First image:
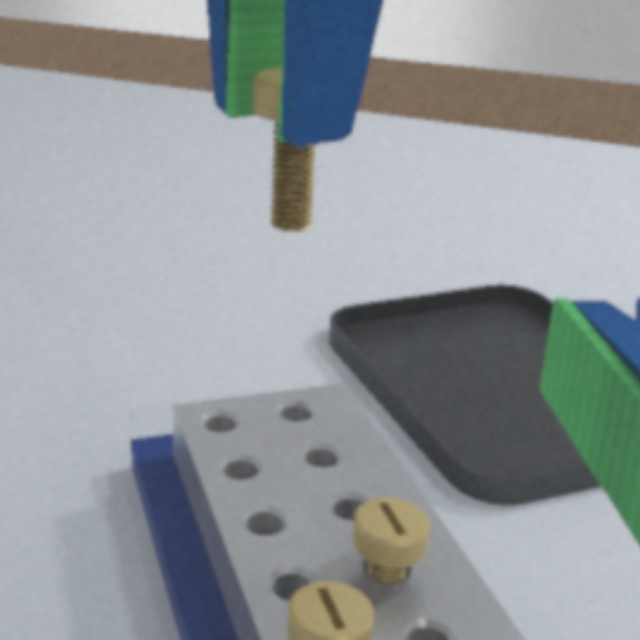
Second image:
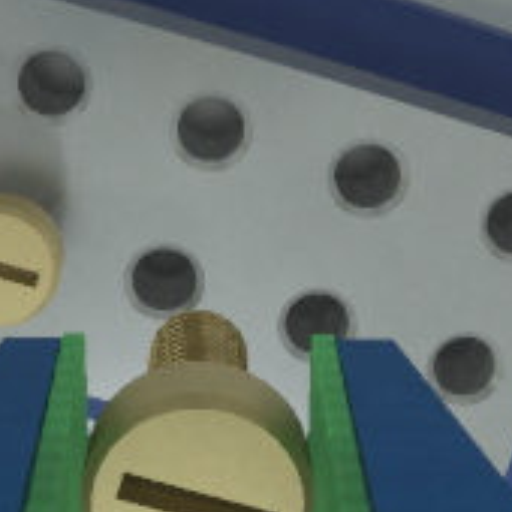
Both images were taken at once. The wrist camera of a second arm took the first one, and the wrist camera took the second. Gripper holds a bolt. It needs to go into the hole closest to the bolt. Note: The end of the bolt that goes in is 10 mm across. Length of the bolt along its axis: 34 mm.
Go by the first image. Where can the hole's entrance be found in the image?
(264, 520)

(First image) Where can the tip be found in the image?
(290, 225)

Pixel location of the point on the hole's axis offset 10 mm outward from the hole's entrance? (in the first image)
(265, 491)

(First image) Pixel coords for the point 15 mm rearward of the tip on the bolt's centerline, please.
(293, 162)

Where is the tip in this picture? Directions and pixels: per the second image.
(198, 353)

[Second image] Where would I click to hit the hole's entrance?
(211, 131)

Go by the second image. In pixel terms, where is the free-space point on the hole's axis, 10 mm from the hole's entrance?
(211, 145)

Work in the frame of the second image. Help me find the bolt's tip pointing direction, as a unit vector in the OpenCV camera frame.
[-0.01, -0.38, 0.93]

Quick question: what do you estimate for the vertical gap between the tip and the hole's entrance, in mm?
86.8 mm

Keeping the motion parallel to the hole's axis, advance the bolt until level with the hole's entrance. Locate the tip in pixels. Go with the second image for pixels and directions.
(199, 152)

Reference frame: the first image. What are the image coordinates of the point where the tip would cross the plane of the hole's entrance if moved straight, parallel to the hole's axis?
(278, 519)

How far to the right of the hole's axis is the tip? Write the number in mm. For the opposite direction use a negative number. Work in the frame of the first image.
3.9

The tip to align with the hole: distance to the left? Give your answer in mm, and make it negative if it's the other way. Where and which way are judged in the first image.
3.9

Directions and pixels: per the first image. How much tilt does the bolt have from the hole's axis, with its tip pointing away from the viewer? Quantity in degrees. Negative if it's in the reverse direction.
0
